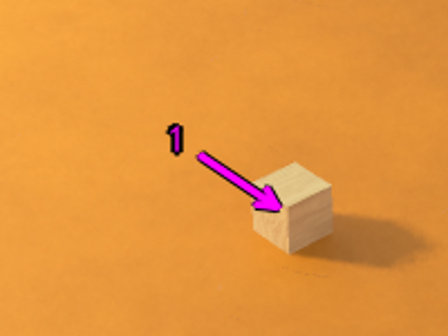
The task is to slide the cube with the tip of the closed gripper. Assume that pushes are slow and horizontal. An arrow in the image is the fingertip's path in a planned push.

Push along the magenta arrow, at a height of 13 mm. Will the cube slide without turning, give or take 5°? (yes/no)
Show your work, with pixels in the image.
The push goes from (201, 156) to (276, 206).
In the image, it goes mostly right.
The center of mass is at (292, 207). Projected to the push's height, it's at (291, 202).
The push's line passes below the center of mass.
Pushing right, below the center of mass, turns it counterclockwise.
Answer: no
